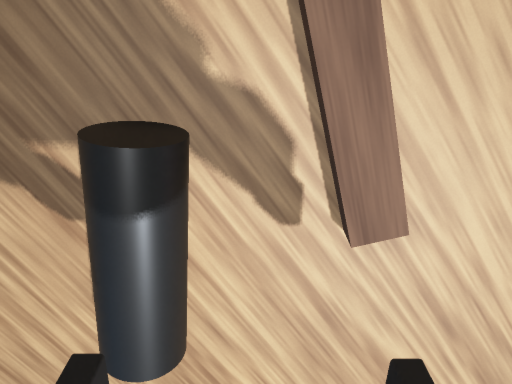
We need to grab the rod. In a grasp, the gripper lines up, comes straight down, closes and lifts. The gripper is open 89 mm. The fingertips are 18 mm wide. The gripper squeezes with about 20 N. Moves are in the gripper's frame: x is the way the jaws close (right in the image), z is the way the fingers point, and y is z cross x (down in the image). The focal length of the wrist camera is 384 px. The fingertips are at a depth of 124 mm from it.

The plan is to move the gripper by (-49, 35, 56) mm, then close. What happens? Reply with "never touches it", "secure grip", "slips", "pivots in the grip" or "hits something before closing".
secure grip

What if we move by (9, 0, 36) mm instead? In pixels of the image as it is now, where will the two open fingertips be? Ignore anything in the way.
(162, 304) and (379, 308)
